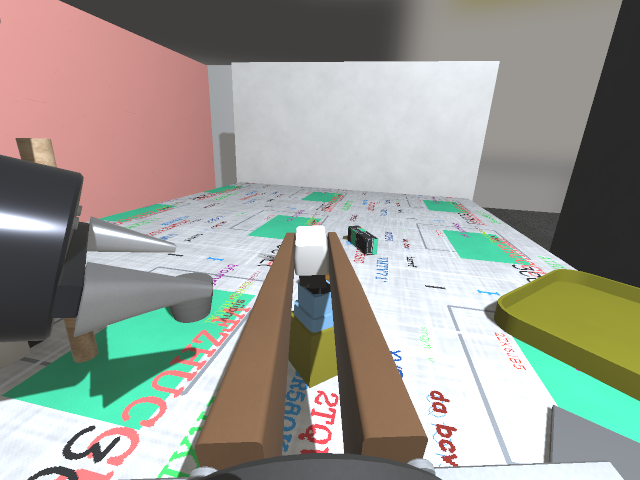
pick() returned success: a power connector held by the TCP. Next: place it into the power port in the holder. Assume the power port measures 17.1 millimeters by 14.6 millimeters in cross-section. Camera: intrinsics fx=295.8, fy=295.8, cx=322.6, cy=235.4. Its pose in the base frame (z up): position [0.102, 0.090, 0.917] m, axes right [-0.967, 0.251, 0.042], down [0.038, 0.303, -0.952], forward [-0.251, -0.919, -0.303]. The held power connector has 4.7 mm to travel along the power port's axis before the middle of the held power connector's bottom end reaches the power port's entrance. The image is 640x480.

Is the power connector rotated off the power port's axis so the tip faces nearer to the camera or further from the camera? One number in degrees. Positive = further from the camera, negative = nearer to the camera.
15
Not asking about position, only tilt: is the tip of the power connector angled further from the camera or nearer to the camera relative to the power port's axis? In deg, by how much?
15 deg further
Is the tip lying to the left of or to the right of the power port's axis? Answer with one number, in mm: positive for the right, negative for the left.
-4
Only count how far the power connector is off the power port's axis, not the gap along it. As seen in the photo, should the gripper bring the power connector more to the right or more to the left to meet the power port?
It should bring it more to the right.
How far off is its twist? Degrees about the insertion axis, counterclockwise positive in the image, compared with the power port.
-31
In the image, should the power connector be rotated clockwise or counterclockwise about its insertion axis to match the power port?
counterclockwise
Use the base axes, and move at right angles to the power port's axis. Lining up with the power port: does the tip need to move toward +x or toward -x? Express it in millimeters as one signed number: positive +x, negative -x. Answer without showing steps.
-3
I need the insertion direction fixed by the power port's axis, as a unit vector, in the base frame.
[0.00, 0.00, -1.00]
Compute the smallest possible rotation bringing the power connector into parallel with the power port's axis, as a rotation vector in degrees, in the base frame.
[14, -7, 0]
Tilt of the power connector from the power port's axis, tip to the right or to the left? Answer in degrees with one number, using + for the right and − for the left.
3
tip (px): (312, 278)
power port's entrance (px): (318, 286)
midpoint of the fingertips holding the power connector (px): (311, 242)
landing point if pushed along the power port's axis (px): (312, 286)
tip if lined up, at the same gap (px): (319, 279)
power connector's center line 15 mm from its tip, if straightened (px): (313, 253)
